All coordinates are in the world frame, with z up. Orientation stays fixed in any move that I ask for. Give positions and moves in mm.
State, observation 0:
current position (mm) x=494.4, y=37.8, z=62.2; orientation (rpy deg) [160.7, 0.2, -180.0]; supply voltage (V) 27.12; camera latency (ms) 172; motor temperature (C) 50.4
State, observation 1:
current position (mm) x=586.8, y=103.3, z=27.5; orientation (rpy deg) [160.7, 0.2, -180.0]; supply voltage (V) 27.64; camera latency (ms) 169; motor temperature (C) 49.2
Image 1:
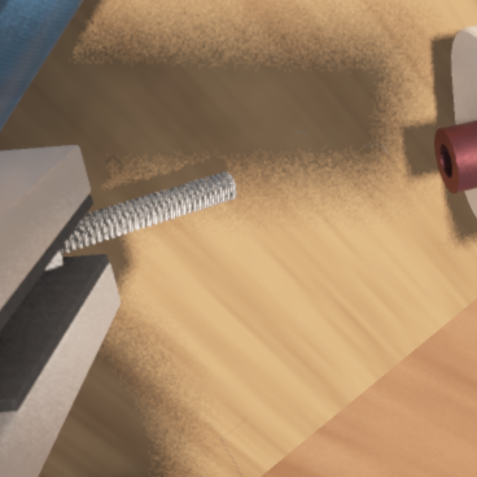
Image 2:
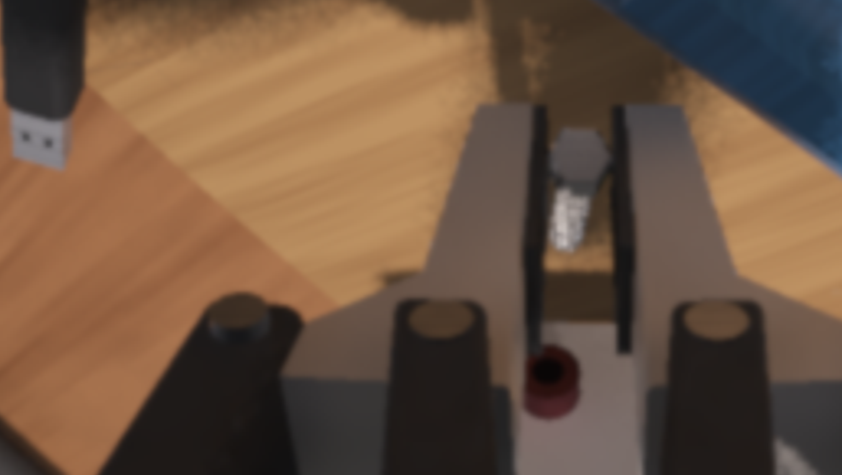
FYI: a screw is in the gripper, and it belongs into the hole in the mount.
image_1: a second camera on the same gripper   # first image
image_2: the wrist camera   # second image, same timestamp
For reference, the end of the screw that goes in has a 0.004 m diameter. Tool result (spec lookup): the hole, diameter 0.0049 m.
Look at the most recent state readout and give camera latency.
169 ms
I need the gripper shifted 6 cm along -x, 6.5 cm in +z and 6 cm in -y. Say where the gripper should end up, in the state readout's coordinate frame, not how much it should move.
x=526.8, y=43.3, z=92.5
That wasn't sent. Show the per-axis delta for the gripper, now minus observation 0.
x=92.4, y=65.5, z=-34.7
